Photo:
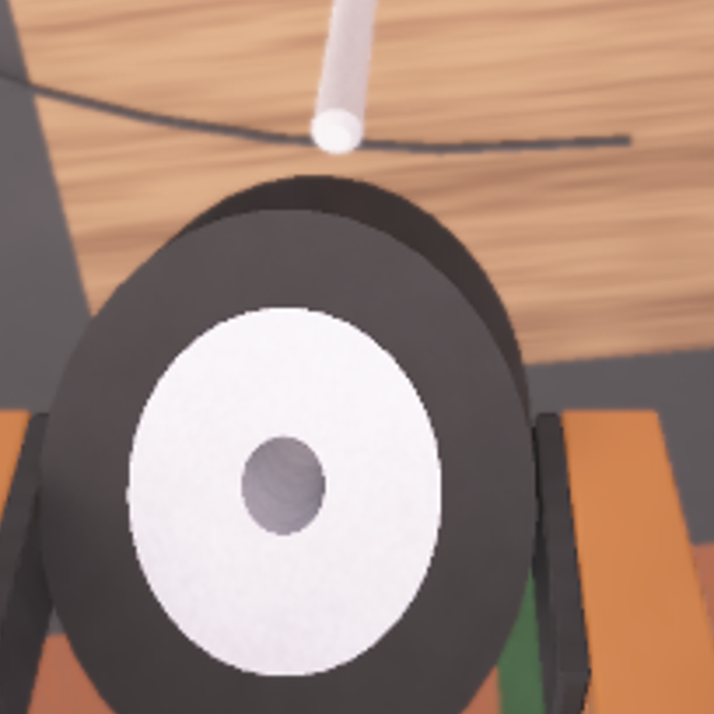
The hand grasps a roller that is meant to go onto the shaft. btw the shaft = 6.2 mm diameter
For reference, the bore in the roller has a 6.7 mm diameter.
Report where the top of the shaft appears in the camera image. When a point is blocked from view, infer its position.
(336, 138)
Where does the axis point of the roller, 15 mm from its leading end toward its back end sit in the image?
(283, 483)
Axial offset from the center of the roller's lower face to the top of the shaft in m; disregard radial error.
0.0331 m
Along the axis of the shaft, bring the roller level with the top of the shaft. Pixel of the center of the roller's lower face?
(345, 158)
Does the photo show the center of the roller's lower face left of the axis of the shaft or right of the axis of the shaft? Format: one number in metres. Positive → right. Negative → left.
0.0014
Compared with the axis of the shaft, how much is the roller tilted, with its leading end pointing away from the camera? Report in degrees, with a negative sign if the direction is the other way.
28.6
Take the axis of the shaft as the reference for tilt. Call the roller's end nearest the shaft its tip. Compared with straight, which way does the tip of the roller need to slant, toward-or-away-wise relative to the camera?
Toward the camera
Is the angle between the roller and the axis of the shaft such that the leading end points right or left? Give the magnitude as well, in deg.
Right, 6.5°
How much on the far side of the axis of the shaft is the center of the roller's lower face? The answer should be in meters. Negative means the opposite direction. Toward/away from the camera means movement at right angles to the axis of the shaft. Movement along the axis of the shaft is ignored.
0.0026
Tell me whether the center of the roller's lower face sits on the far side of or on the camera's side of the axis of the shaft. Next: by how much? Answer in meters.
Far side, 0.0026 m
